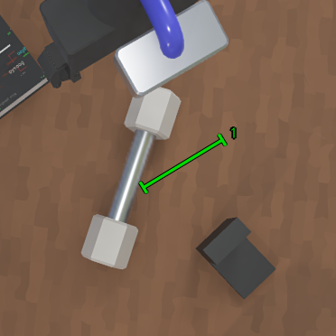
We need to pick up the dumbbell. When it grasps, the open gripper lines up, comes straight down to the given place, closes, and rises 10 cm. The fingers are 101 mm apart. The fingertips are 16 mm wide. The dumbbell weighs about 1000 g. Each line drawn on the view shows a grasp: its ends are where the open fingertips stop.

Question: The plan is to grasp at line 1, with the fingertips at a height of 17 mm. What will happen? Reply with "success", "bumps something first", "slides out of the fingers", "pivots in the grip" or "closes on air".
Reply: bumps something first
